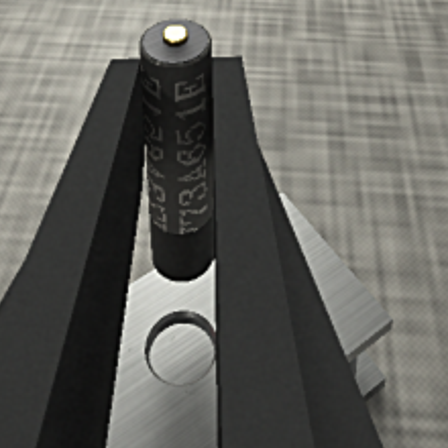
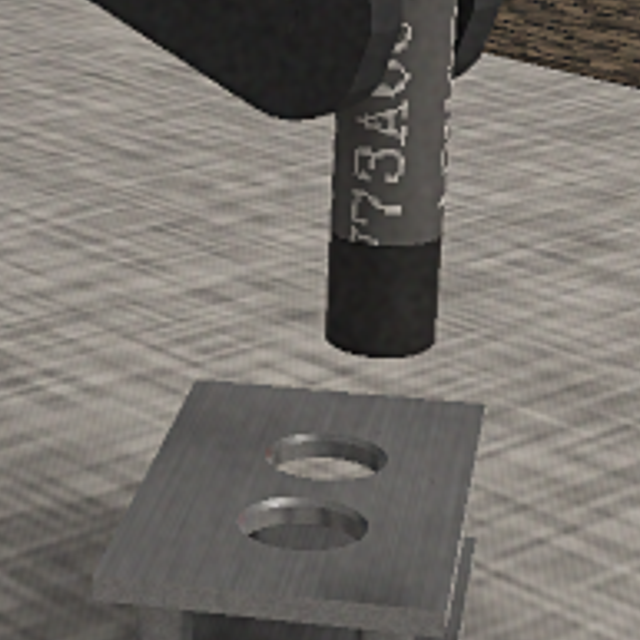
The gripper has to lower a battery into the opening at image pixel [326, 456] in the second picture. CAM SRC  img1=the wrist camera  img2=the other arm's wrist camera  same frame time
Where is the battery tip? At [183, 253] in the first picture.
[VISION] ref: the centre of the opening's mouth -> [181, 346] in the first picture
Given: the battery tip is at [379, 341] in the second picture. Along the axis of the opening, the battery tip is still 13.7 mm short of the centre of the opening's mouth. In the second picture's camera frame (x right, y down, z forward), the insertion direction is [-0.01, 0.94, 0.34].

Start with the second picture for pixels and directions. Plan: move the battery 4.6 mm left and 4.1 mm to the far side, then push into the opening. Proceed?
Yes. It's already straight, so go ahead.
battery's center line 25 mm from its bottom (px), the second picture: [394, 84]
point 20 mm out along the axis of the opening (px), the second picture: [335, 263]
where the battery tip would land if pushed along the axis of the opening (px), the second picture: [372, 474]
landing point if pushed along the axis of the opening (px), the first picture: [184, 309]
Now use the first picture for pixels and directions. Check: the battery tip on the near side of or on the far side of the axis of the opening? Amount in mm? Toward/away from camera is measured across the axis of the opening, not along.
far side, 6.1 mm
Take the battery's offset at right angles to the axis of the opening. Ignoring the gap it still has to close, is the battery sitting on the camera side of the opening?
No
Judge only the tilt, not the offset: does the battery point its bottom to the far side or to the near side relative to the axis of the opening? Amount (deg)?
0 degrees
